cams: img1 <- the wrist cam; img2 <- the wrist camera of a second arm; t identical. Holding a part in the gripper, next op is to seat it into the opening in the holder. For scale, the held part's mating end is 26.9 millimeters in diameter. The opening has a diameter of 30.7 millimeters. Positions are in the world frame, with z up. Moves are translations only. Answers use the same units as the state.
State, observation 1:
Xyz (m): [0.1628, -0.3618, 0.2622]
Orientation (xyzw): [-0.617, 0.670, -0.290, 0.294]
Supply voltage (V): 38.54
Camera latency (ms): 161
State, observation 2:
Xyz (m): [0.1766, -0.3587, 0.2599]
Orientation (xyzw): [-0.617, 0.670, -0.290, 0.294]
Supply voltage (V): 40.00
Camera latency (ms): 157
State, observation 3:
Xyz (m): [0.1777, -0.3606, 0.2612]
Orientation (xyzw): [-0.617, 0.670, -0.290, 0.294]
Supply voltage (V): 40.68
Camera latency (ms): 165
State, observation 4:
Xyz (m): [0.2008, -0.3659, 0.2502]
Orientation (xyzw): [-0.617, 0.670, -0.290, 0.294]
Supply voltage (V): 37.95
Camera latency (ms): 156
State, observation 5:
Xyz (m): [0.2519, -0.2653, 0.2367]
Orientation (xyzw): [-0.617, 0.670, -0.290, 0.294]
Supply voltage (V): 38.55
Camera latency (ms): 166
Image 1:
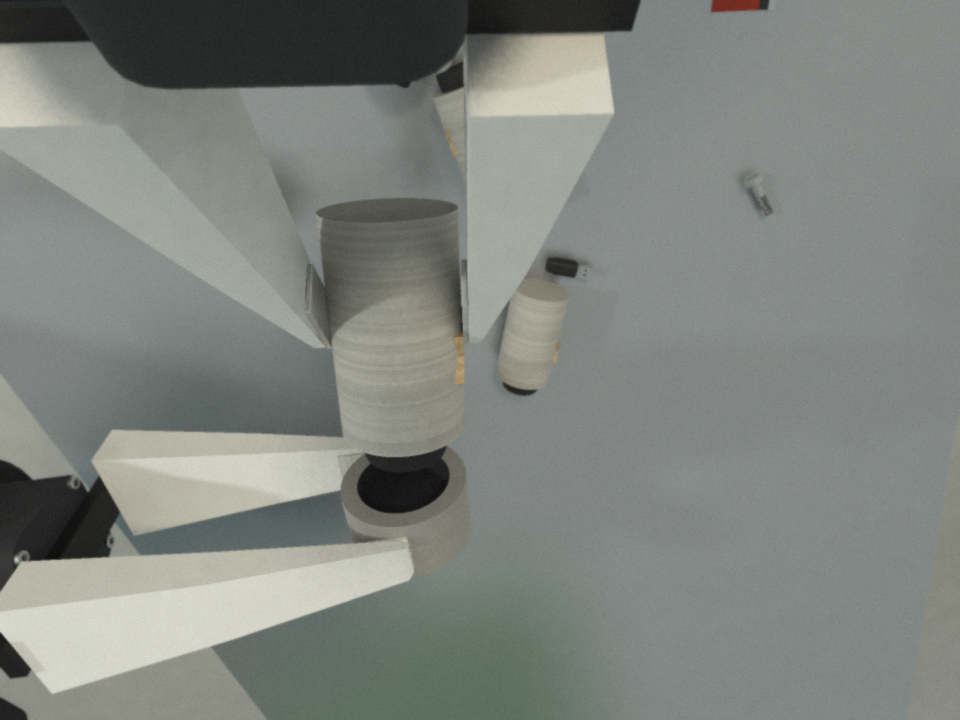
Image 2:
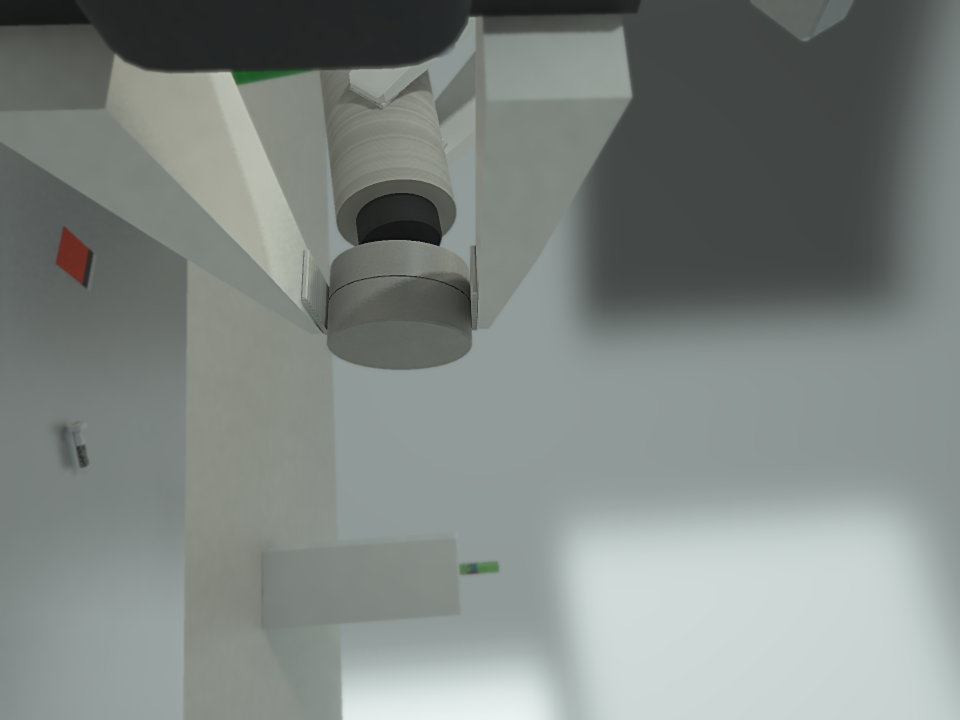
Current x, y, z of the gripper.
[0.2519, -0.2653, 0.2367]
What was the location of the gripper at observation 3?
[0.1777, -0.3606, 0.2612]
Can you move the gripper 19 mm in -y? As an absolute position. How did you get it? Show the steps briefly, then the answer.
Now at [0.2519, -0.2653, 0.2367]
Move by [0.0000, -0.0190, 0.0000]
x: 0.2519 + 0.0000 = 0.2519
y: -0.2653 - 0.0190 = -0.2843
z: 0.2367 + 0.0000 = 0.2367
Final answer: [0.2519, -0.2843, 0.2367]
